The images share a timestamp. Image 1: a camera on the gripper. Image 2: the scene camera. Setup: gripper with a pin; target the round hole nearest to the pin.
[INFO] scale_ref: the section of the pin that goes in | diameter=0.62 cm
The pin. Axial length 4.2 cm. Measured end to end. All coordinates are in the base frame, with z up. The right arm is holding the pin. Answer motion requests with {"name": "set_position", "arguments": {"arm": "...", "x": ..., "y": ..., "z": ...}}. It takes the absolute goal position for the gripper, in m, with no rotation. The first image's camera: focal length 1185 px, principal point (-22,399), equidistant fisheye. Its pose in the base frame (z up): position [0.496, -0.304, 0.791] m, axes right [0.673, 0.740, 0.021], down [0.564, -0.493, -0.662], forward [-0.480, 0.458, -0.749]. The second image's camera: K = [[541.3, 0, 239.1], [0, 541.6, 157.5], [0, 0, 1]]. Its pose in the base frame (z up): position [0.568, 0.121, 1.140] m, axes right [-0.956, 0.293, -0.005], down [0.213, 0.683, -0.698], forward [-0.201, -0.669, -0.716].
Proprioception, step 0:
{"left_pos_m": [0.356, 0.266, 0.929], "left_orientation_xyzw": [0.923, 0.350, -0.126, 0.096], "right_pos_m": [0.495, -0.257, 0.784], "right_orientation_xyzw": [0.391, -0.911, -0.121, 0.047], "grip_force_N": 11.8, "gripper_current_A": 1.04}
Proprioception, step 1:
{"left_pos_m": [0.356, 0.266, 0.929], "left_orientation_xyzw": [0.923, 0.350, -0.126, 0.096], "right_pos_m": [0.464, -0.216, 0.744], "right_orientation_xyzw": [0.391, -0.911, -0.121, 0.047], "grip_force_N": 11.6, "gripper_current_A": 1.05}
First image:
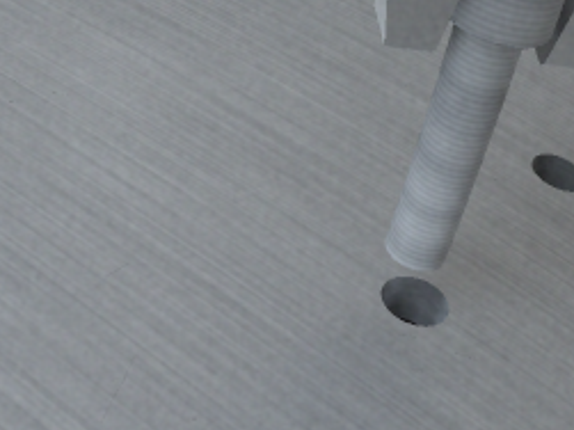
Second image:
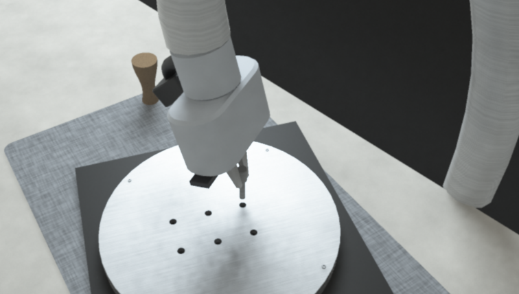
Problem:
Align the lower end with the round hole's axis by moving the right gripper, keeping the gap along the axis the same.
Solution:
{"name": "set_position", "arguments": {"arm": "right", "x": 0.465, "y": -0.213, "z": 0.744}}

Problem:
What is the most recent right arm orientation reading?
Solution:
[0.391, -0.911, -0.121, 0.047]

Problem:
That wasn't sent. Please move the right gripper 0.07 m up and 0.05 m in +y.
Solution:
{"name": "set_position", "arguments": {"arm": "right", "x": 0.464, "y": -0.166, "z": 0.814}}
